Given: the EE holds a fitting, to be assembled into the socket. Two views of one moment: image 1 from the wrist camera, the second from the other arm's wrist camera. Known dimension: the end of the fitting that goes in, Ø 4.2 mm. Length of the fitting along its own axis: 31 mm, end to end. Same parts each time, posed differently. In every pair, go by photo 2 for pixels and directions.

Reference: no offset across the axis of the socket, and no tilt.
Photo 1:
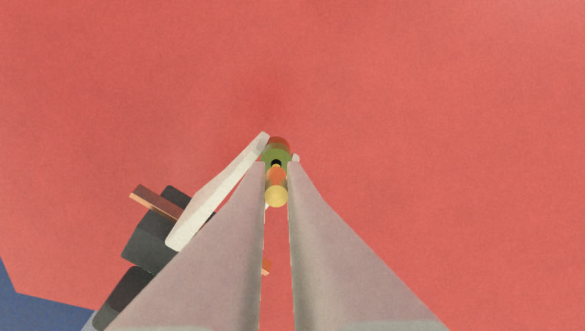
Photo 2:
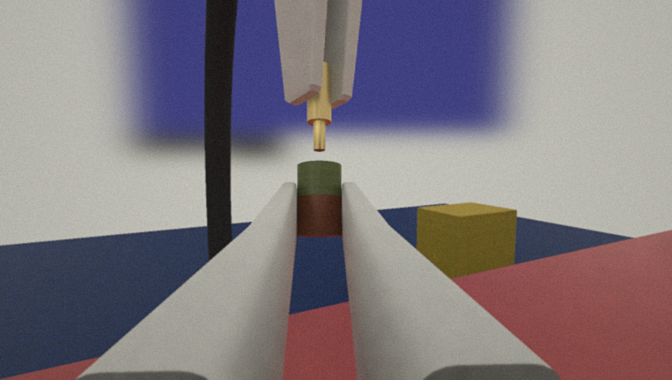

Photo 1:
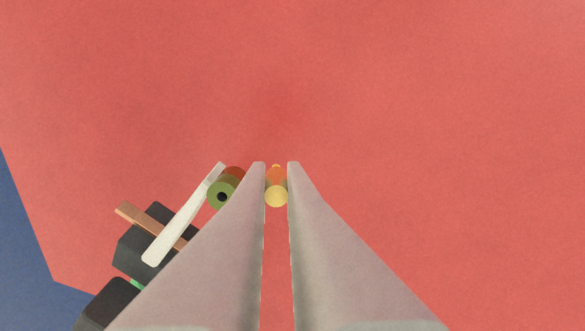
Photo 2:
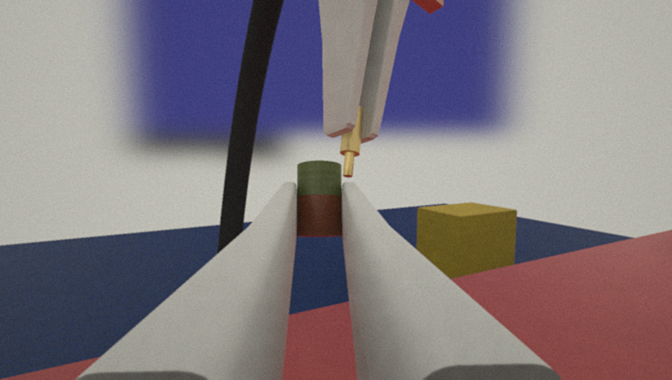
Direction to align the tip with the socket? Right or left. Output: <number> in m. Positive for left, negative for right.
+0.0107
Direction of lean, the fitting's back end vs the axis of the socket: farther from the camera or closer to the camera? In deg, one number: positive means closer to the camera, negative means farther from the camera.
-4
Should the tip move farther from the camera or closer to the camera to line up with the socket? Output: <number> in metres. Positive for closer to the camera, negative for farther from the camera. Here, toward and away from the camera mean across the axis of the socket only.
+0.0288
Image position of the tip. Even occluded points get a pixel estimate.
(347, 176)
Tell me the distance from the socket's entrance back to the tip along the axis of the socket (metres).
0.0022

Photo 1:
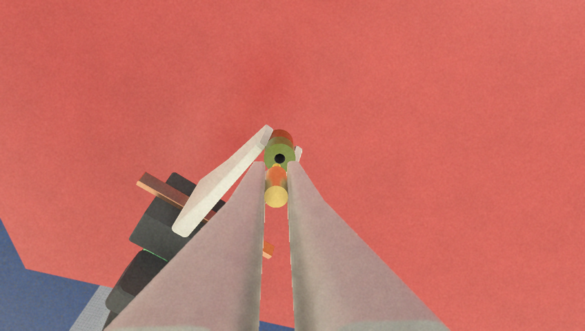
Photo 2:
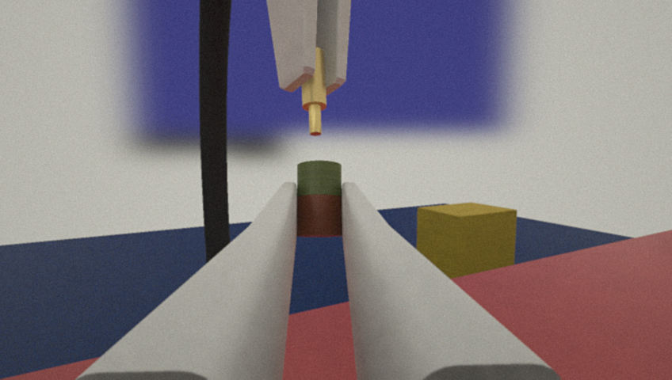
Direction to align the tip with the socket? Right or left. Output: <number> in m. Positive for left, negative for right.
-0.0012
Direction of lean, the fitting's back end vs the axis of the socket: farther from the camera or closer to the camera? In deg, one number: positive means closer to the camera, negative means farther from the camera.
-2
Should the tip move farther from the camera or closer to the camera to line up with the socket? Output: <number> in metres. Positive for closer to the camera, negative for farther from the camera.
-0.0009
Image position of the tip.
(315, 134)
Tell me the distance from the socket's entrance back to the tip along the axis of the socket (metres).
0.0111

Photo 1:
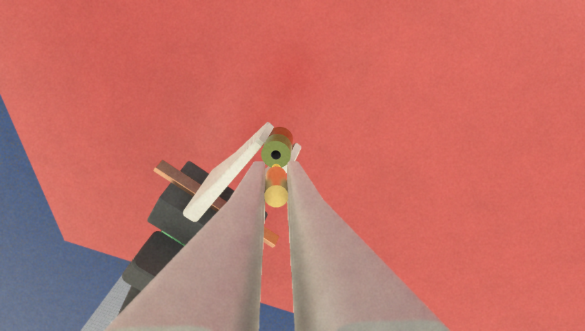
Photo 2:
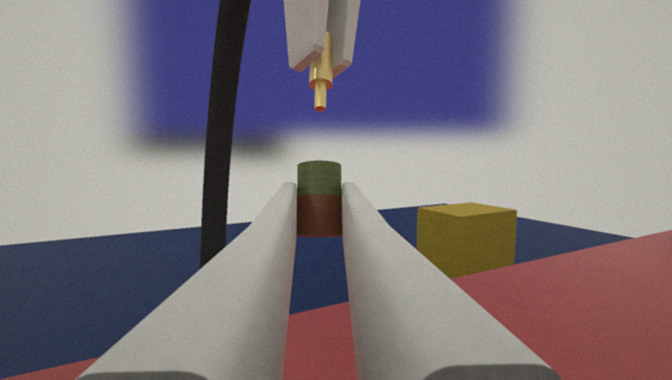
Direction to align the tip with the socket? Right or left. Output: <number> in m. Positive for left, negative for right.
+0.0003
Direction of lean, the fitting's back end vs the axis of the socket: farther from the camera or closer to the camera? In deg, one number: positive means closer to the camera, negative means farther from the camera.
-8
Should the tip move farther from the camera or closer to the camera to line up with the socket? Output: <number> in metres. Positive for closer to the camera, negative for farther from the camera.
+0.0036
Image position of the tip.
(320, 108)
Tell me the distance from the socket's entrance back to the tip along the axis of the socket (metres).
0.0220

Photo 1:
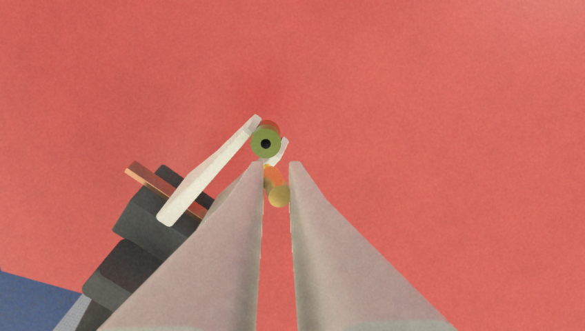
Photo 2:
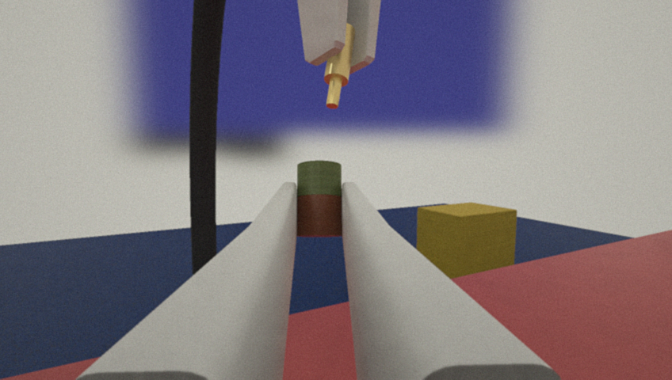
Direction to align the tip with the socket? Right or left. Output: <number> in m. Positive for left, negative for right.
+0.0045
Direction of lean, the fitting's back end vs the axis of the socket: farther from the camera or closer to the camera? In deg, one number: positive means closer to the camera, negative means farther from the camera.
-6
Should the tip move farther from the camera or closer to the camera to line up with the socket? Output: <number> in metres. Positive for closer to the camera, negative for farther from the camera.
-0.0038
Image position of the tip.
(332, 106)
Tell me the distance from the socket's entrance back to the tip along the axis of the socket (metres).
0.0200

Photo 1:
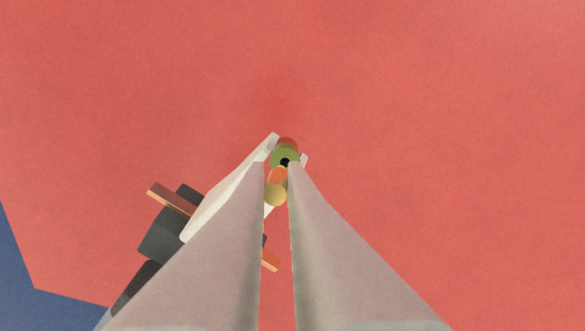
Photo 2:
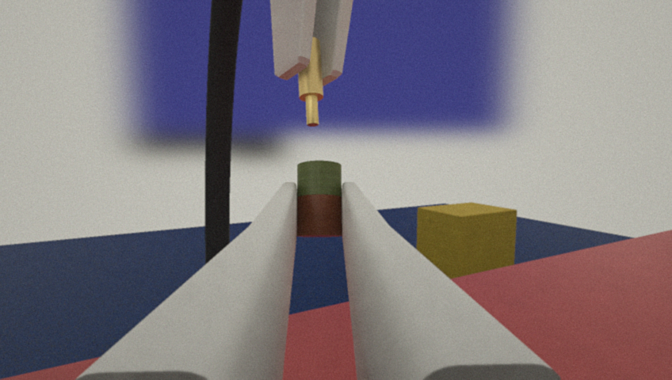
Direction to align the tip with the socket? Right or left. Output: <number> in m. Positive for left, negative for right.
-0.0022
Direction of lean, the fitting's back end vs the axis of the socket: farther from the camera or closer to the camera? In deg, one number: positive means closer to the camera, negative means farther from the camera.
+1
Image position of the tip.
(312, 124)
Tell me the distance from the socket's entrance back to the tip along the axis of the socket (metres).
0.0147
